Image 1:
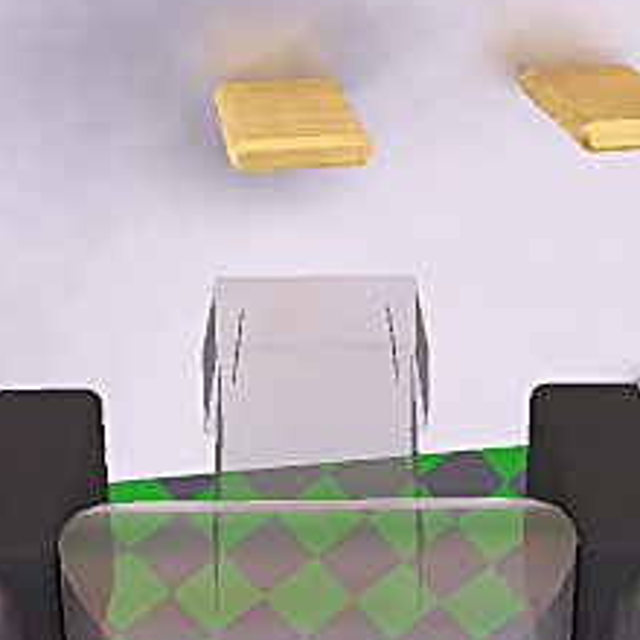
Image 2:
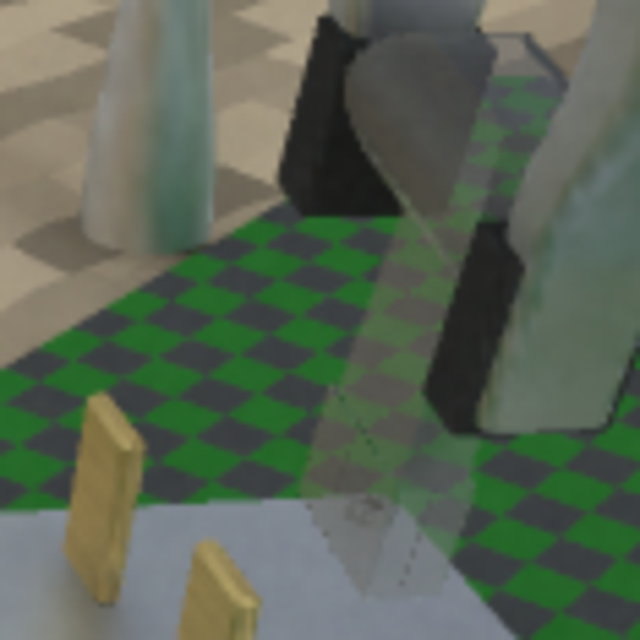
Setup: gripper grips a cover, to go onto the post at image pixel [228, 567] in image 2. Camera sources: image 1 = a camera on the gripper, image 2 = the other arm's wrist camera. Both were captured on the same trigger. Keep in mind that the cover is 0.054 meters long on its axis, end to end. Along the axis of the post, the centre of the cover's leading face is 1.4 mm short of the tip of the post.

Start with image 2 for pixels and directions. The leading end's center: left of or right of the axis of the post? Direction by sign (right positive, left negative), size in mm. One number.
13.3
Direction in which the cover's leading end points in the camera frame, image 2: [-0.14, 0.73, 0.66]
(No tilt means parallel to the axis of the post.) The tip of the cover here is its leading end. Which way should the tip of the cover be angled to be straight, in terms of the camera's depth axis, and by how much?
Toward the camera, 6.9°
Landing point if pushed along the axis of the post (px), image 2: (363, 555)
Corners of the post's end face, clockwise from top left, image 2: (201, 539), (215, 538), (257, 595), (243, 596)
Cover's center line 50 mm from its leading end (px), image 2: (504, 118)
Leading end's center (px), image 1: (315, 316)
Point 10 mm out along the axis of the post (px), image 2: (246, 482)
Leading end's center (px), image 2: (366, 544)
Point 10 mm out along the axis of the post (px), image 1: (318, 194)
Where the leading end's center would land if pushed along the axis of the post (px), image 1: (313, 310)
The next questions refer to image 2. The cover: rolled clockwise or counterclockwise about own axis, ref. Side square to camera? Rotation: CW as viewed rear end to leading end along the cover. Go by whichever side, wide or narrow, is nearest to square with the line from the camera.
Counterclockwise
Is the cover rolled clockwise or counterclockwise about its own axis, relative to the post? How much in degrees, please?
0.0°
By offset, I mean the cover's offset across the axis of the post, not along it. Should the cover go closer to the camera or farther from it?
Closer
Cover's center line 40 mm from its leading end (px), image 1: (318, 589)
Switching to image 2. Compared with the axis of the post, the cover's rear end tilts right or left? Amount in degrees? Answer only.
Right, 3.7°
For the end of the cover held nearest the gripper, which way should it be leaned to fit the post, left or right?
left
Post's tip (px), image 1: (303, 156)
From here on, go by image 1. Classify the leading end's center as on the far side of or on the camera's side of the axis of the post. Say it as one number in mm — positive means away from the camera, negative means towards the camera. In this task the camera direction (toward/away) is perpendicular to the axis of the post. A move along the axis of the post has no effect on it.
15.2
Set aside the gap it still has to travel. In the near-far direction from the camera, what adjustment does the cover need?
Move it nearer the camera.
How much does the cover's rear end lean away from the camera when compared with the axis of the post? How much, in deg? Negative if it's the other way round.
-2.5
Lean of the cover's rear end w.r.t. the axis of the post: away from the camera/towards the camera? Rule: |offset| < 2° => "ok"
Towards
